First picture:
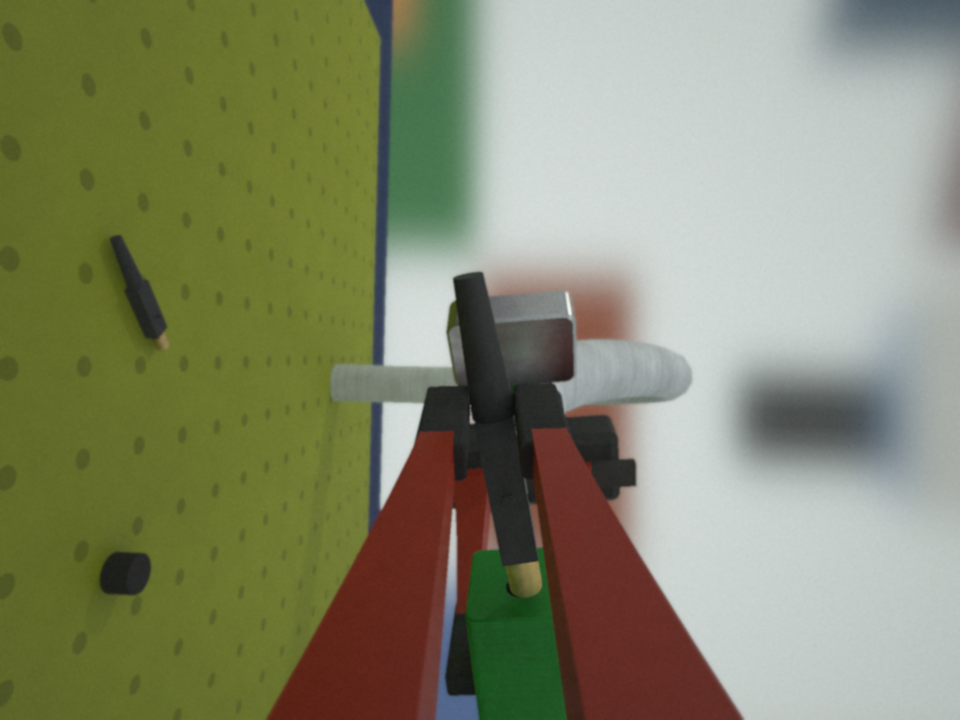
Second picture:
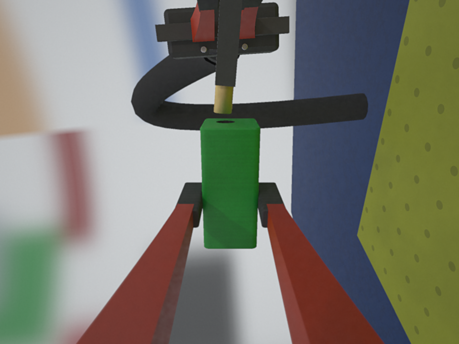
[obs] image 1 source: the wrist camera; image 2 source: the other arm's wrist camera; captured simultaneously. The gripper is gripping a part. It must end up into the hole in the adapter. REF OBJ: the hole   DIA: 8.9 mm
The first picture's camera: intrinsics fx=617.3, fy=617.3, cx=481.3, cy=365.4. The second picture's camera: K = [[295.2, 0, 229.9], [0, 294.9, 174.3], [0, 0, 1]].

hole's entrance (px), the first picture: [521, 586]
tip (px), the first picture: [526, 587]
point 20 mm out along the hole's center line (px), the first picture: [516, 523]
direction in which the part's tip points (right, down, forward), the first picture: [0.18, 0.93, 0.31]
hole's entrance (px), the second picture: [225, 121]
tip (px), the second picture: [222, 112]
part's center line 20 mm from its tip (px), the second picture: [225, 68]
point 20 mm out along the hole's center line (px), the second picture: [225, 76]
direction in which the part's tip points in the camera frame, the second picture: [-0.08, 0.95, 0.31]
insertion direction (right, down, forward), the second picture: [0.00, 0.95, 0.32]
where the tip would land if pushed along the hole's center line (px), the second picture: [222, 120]
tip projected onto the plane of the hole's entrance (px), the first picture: [527, 598]
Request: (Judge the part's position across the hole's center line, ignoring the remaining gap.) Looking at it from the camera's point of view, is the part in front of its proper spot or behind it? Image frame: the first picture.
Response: front
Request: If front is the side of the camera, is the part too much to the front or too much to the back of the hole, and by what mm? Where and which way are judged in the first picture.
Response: Too much to the front, 5 mm.
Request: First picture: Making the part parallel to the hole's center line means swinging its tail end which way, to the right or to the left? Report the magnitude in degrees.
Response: 4.6 degrees right
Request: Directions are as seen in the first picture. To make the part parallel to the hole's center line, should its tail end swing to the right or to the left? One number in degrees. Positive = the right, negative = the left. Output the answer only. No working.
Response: +4.6
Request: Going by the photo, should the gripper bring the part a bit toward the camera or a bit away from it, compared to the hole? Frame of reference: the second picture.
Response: A bit toward the camera, 5 mm.
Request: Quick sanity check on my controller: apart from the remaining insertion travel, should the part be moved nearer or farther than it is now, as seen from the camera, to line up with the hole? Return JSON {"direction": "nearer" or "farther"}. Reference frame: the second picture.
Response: {"direction": "nearer"}
